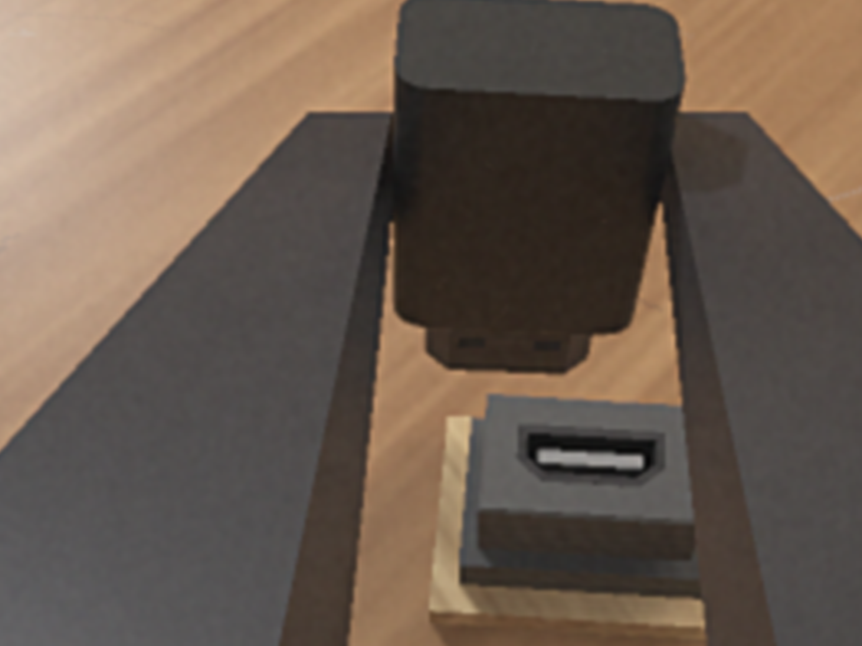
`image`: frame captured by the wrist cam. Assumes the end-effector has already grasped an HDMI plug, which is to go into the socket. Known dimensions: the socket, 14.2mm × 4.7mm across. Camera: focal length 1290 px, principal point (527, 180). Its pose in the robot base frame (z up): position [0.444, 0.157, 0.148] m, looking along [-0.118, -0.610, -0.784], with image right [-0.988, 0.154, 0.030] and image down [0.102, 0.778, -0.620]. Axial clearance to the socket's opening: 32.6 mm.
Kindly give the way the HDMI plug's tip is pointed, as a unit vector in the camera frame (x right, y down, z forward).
[-0.08, 0.69, 0.72]
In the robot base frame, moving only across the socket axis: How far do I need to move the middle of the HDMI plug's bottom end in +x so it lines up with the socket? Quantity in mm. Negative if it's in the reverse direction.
-10.6
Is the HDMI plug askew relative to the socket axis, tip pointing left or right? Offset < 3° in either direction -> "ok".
ok
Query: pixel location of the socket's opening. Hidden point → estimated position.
(591, 455)
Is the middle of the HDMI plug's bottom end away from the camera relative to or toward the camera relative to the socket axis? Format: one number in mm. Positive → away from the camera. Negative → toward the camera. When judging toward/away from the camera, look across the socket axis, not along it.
-7.6
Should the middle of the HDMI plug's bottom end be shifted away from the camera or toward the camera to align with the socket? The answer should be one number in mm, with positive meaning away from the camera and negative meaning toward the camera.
7.6
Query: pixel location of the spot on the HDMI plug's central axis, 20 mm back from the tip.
(523, 192)
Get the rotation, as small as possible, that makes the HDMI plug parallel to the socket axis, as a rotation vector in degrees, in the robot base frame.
[-5, 4, 0]
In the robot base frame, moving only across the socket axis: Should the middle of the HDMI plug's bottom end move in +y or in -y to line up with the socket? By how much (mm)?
-y, 5.1 mm
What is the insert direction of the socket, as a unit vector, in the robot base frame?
[0.00, 0.00, -1.00]
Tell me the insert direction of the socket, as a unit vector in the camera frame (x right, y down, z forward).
[-0.03, 0.62, 0.78]
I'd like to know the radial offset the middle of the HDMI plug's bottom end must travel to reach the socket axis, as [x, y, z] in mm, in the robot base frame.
[-10.6, -5.1, 0.0]
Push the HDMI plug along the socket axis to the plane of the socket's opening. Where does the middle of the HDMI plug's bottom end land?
(501, 512)
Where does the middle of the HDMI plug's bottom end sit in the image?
(506, 352)
